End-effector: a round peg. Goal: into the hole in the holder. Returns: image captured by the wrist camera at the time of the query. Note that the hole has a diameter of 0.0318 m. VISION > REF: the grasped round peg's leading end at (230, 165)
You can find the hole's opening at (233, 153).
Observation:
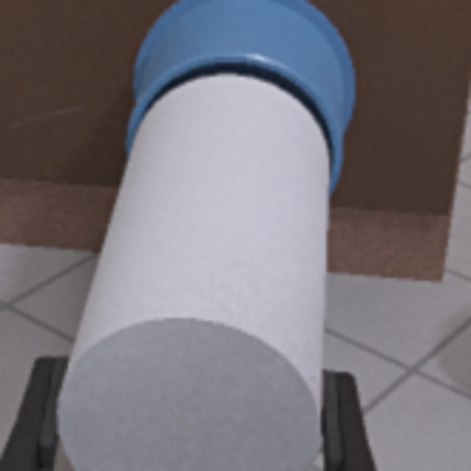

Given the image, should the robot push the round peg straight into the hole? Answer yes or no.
Yes. It's lined up and straight, so slide it straight in.
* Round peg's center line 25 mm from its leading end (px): (216, 248)
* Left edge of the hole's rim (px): (135, 137)
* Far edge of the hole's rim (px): (219, 237)
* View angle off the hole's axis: 28°
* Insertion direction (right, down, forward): [0.08, -0.48, 0.87]
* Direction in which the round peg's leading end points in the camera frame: [0.08, -0.48, 0.87]
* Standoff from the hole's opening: 4.9 mm
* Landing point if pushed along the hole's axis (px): (232, 151)
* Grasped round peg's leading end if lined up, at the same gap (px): (231, 167)
